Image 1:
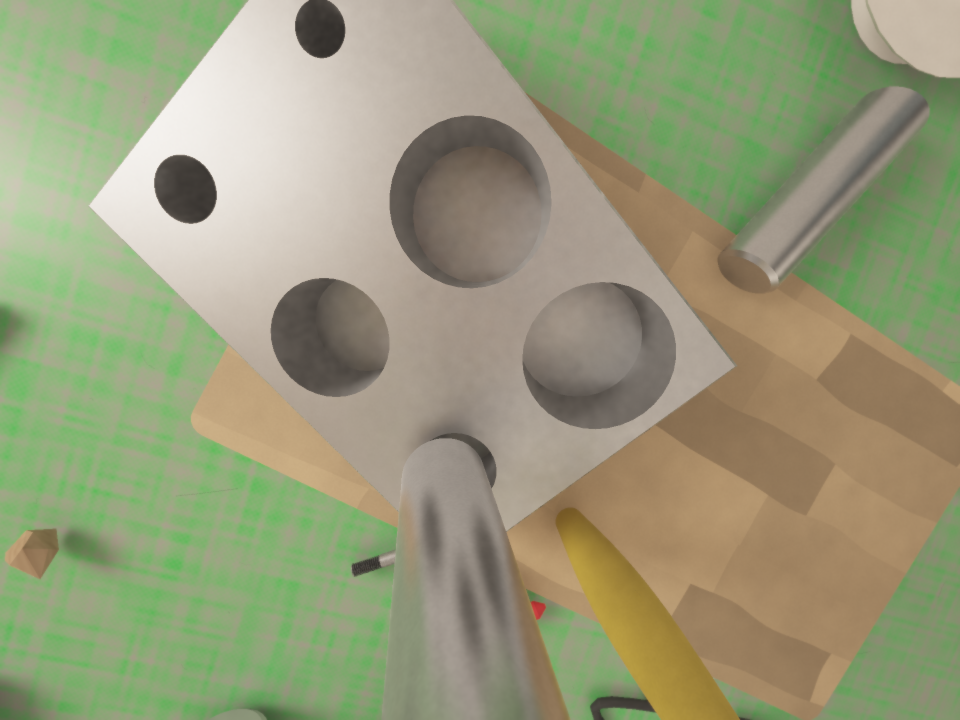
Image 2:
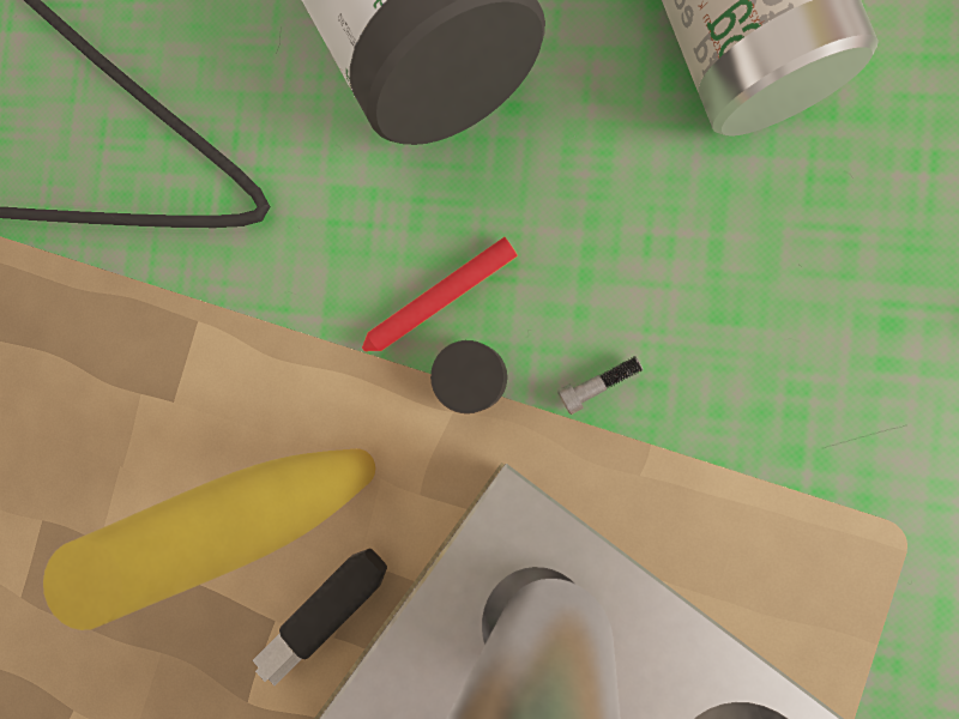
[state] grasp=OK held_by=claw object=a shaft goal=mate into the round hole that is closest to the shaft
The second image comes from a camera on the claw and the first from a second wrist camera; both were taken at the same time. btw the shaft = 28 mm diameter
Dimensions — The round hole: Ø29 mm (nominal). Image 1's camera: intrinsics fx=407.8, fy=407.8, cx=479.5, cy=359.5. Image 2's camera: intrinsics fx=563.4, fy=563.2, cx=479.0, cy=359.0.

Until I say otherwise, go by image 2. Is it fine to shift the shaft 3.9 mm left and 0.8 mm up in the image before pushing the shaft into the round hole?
No. Tilt the shaft's back end 11° right and 5° up in the image, pivoting on its tip. Then make that move, and push it straight in.
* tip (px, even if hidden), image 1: [443, 474]
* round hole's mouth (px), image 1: [456, 470]
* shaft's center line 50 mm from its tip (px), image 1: [456, 578]
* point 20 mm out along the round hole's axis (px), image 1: [448, 503]
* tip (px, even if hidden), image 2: [555, 635]
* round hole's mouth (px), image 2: [537, 626]
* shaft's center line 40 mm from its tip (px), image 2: [540, 712]
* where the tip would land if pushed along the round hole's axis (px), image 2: [552, 629]
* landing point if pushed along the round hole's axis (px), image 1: [445, 466]
